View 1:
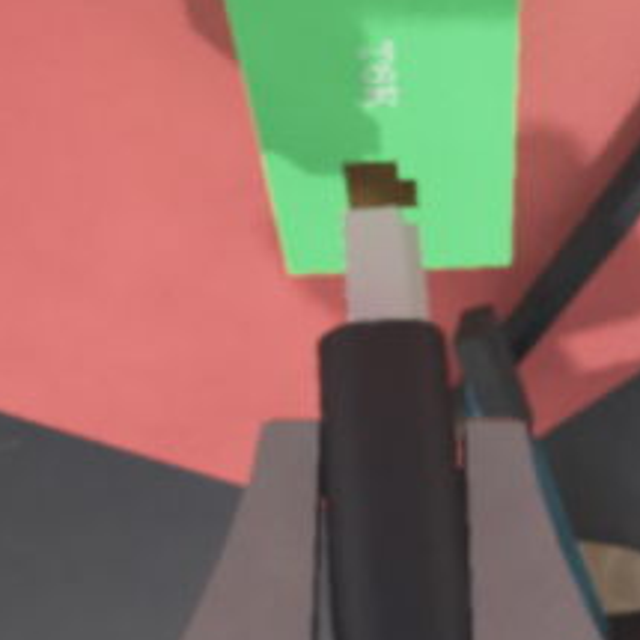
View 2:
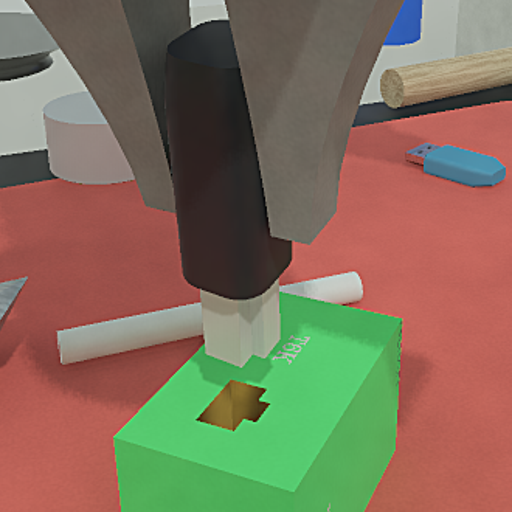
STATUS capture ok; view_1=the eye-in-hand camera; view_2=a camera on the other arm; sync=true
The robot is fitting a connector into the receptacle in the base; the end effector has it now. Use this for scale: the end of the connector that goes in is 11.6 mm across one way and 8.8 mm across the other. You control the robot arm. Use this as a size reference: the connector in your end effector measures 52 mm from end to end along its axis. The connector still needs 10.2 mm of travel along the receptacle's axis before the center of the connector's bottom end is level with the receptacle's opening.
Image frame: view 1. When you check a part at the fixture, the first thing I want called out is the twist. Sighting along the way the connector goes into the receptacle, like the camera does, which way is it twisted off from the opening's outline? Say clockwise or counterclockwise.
clockwise
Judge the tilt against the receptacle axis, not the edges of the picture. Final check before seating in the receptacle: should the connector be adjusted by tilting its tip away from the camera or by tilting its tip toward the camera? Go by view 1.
It should be adjusted by tilting its tip 9° away from the camera.
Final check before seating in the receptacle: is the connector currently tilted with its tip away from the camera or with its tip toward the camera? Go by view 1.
It is tilted with its tip 9° toward the camera.
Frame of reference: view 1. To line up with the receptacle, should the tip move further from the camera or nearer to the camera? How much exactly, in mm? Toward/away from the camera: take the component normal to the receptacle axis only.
4 mm further
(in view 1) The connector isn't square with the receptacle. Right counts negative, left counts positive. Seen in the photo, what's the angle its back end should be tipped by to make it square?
5°
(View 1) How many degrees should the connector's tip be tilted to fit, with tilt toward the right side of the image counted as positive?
5°
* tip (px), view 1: (371, 235)
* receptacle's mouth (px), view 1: (373, 195)
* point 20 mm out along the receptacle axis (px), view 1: (371, 321)
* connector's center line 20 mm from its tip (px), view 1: (384, 390)
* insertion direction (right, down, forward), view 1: [0.00, -0.82, 0.57]
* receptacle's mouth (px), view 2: (232, 404)
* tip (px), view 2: (242, 338)
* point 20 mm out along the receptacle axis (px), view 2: (228, 297)
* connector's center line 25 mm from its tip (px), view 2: (235, 212)
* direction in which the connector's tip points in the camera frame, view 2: [-0.01, 0.82, 0.57]
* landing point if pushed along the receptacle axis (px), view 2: (244, 391)
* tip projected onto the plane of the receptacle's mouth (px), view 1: (372, 173)
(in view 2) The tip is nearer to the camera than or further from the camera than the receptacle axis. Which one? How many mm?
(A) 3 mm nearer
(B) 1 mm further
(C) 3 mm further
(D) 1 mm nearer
C
